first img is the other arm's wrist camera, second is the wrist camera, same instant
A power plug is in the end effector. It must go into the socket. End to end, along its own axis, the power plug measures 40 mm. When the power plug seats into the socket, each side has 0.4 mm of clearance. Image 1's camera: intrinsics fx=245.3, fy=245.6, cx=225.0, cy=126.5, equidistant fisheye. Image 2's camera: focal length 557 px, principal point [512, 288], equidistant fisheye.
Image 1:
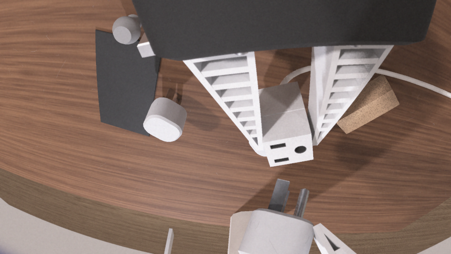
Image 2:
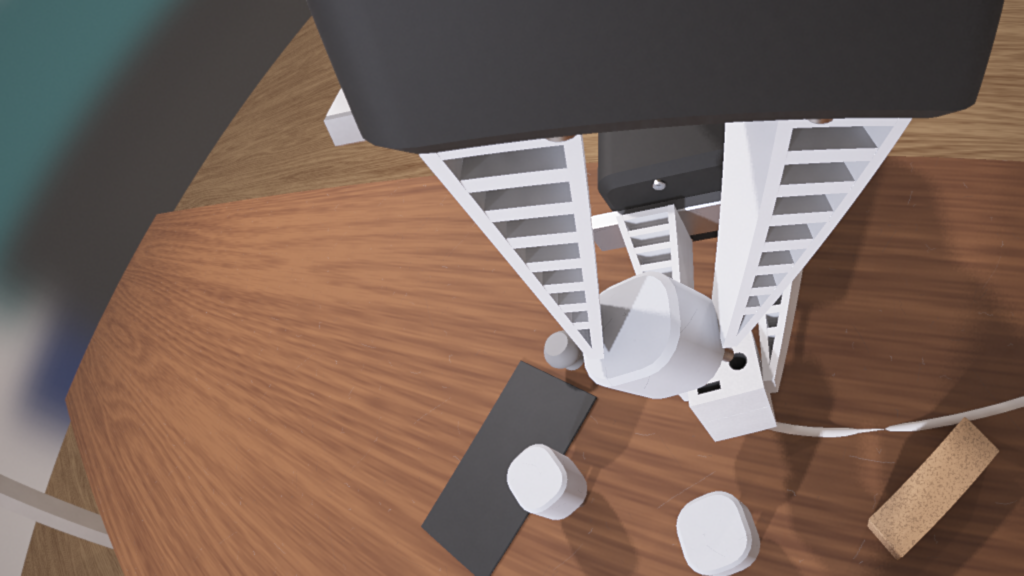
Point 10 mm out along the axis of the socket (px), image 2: [714, 353]
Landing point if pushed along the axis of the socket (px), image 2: [722, 382]
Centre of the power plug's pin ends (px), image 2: [710, 359]
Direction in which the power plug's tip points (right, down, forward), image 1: [0.36, -0.80, 0.47]
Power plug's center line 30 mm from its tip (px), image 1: [276, 245]
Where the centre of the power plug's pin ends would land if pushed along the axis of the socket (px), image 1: [290, 157]
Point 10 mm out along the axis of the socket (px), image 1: [291, 167]
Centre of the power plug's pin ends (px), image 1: [293, 187]
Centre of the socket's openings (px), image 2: [720, 366]
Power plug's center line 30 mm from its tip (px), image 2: [648, 336]
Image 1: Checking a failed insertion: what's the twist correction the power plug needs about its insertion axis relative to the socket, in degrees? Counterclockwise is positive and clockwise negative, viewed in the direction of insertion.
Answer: 7°
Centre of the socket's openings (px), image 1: [289, 151]
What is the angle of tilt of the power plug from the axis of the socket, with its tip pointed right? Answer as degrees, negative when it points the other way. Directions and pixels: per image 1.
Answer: +21
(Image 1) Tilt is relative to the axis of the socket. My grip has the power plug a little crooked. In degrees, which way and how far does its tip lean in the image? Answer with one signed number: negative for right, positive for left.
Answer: -21°
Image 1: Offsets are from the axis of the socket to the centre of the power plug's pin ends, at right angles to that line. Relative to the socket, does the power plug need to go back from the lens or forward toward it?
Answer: Forward toward the lens, 5.7 mm.
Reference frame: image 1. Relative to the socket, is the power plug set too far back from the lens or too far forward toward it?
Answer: Too far back from the lens, 5.7 mm.
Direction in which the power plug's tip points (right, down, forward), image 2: [0.78, 0.29, 0.56]
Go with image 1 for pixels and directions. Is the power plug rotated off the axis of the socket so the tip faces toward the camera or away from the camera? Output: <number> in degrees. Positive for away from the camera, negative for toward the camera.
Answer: -6
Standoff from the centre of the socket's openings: 18.2 mm
